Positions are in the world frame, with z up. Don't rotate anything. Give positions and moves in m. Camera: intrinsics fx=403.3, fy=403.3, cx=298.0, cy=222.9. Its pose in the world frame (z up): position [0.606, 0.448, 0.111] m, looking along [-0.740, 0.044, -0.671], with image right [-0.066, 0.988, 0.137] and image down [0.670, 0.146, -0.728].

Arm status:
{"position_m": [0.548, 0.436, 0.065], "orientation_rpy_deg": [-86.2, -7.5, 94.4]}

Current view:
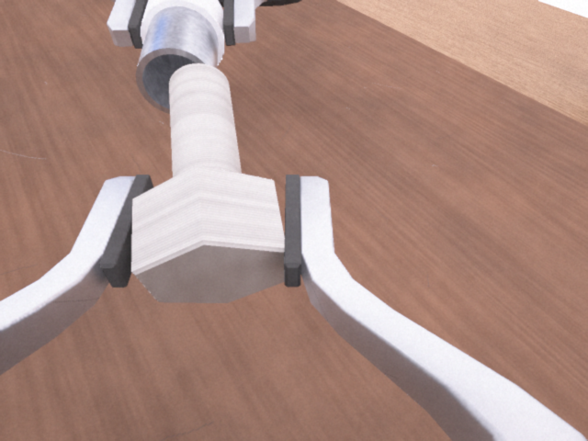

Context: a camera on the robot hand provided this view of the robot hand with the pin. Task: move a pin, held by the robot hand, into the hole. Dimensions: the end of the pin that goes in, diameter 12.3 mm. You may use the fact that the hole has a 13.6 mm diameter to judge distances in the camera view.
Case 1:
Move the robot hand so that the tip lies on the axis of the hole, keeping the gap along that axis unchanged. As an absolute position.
[0.549, 0.431, 0.065]
